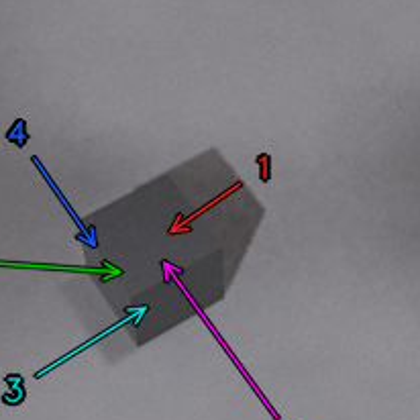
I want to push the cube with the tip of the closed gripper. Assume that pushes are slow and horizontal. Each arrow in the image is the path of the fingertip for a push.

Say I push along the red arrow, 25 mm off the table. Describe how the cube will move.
It slides along with almost no turn.
